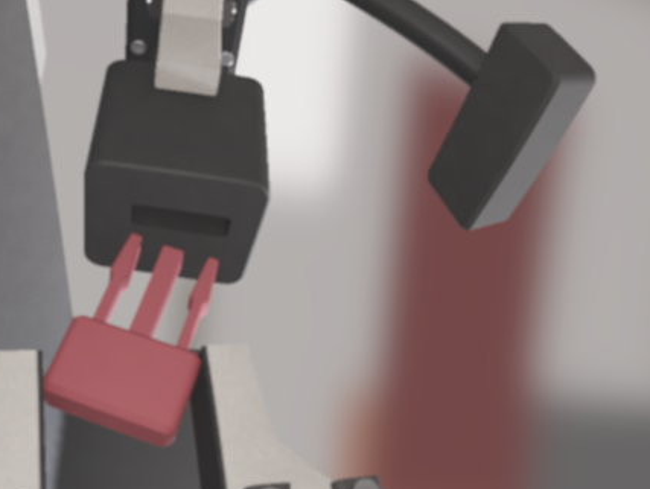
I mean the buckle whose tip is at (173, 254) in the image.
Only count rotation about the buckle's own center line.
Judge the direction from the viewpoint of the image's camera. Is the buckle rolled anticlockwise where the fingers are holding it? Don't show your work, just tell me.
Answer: yes
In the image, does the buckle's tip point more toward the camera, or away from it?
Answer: away
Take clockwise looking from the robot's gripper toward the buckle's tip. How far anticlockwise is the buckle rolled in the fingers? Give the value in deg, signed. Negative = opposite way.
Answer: 4
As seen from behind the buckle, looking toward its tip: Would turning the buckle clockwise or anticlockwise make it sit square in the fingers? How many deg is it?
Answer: clockwise, 4 degrees
